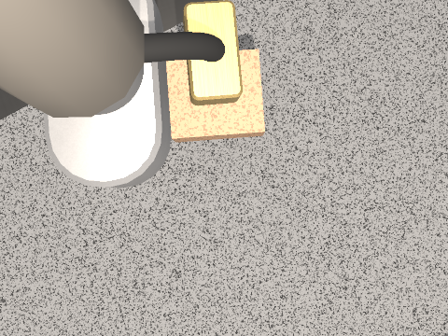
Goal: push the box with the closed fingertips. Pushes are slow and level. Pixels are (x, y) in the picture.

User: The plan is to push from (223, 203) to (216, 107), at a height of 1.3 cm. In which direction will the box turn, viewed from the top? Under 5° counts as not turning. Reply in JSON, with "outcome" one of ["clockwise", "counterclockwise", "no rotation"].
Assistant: {"outcome": "no rotation"}
